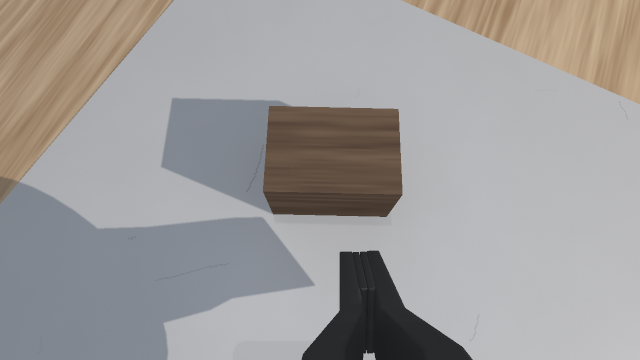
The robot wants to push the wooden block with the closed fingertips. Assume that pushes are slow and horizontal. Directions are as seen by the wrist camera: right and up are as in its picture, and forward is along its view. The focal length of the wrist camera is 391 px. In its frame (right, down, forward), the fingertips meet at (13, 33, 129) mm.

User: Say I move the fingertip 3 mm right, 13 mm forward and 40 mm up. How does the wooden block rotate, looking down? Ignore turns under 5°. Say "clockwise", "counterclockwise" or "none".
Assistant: counterclockwise
